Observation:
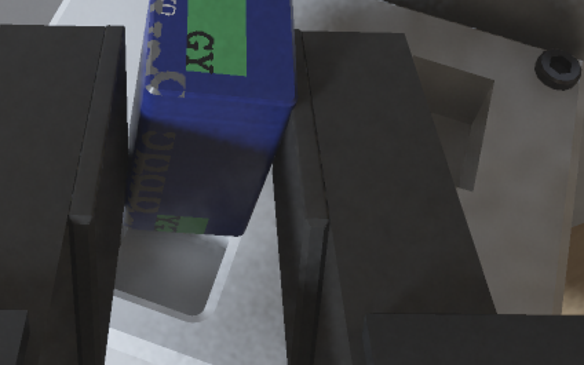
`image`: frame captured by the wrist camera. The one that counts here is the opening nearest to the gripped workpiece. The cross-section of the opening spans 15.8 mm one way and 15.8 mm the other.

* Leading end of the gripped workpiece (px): (185, 178)
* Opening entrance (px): (165, 240)
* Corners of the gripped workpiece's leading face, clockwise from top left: (129, 122), (244, 132), (245, 238), (120, 230)
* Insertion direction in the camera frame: [-0.08, 0.62, 0.78]
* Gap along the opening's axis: 14.9 mm
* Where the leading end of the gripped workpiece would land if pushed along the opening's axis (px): (181, 232)
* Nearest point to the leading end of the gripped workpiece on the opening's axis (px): (167, 187)
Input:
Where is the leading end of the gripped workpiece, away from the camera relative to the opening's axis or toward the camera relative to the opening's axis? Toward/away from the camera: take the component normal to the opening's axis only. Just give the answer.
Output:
Away
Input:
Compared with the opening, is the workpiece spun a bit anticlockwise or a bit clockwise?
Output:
anticlockwise
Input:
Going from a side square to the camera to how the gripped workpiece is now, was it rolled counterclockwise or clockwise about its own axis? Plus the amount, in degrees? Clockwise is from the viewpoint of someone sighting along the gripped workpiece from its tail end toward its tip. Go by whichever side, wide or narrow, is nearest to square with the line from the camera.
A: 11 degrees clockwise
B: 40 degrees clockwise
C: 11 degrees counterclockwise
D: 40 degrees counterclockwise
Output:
C
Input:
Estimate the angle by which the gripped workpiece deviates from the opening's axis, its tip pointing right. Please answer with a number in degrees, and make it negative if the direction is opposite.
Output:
-5
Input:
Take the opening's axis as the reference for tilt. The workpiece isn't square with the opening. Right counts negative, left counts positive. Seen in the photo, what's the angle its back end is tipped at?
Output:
-5°
